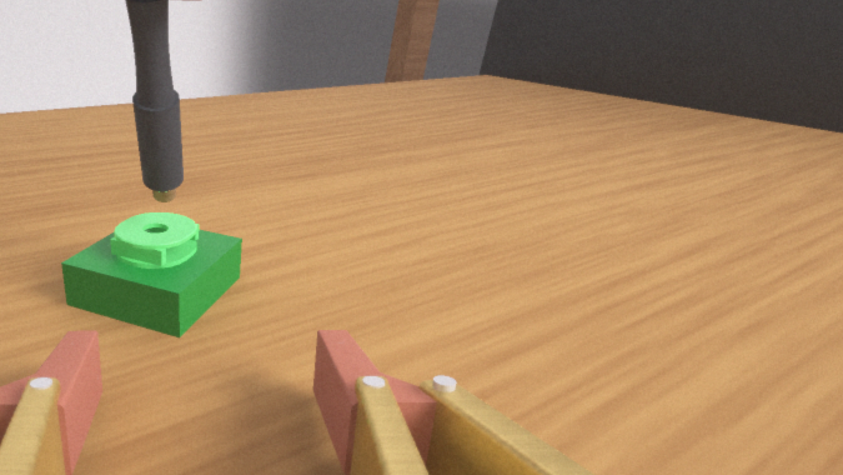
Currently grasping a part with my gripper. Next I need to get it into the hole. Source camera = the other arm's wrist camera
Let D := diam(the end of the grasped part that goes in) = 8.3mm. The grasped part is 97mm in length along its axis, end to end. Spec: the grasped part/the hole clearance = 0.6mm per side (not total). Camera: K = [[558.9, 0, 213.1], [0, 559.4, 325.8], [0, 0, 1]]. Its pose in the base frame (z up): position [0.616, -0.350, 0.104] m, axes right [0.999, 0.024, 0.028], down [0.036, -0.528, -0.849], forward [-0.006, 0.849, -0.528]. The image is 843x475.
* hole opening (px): (155, 228)
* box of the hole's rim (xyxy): [142, 223, 168, 233]
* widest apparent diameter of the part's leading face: 22 px
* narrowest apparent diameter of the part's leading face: 15 px
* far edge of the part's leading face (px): (164, 187)
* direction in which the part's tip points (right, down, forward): [0.00, 0.60, 0.80]
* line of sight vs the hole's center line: 68°
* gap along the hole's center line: 0.012 m
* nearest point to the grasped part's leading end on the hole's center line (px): (154, 195)
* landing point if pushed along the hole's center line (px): (165, 228)
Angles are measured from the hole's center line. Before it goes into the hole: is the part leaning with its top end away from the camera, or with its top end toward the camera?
toward
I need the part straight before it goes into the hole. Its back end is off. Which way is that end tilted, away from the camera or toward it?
Toward the camera.
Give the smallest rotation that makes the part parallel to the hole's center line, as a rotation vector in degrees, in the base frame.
[-21, 1, 0]
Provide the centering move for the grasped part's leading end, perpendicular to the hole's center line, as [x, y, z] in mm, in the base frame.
[-3.5, -0.5, 0.0]
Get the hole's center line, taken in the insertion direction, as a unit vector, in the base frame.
[0.00, 0.00, -1.00]
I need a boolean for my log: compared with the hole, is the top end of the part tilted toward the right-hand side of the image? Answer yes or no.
no
